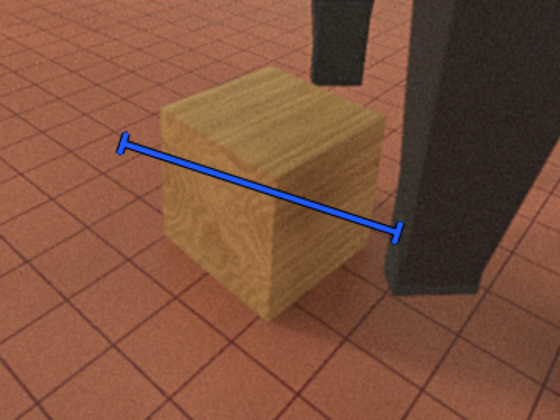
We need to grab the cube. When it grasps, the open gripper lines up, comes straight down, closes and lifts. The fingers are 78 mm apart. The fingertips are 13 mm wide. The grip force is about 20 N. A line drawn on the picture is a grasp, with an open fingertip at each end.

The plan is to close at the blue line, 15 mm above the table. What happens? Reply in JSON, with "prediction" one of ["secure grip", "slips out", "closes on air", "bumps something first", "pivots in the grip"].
{"prediction": "secure grip"}
